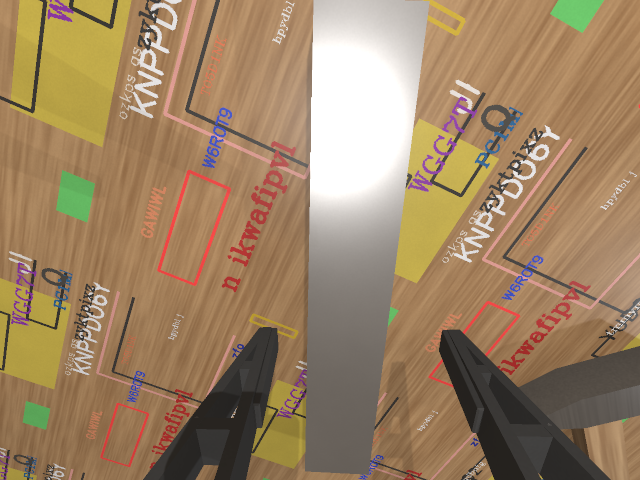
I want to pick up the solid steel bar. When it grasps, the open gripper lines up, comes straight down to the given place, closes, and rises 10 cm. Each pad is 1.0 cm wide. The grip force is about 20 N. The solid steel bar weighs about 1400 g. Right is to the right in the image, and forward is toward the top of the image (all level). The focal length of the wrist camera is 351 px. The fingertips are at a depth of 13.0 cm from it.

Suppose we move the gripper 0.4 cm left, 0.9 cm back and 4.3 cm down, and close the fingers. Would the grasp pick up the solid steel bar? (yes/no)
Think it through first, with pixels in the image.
Open fingertips: (283, 296) and (405, 297)
Their height above the table: 1.0 cm
Way in: clear.
The fingers overlap it by 1.0 cm from their tips.
Width at the pads: 3.8 cm
Once gripped, the pads press on it head-on.
Weight: about 1400 g
Center of mass: (348, 293), 0.2 cm horizontally from the middle of where it's gripped
The pads can hold that.
Answer: yes
